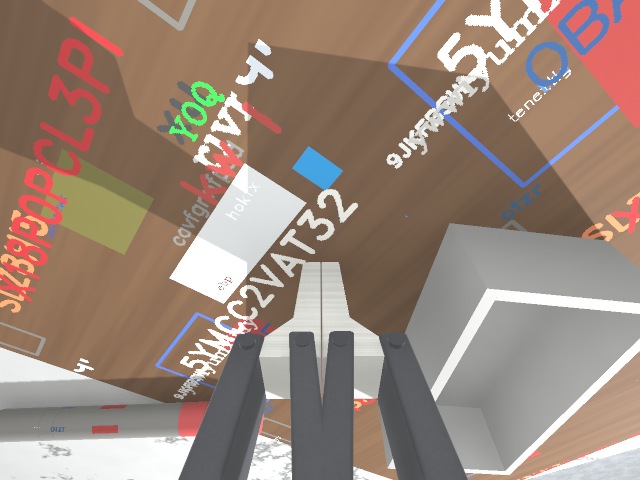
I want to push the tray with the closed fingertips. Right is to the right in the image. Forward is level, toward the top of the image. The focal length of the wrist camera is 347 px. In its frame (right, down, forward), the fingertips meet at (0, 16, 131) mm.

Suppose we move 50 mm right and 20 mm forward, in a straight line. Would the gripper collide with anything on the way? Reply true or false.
true

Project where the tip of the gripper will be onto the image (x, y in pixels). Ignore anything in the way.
(467, 238)
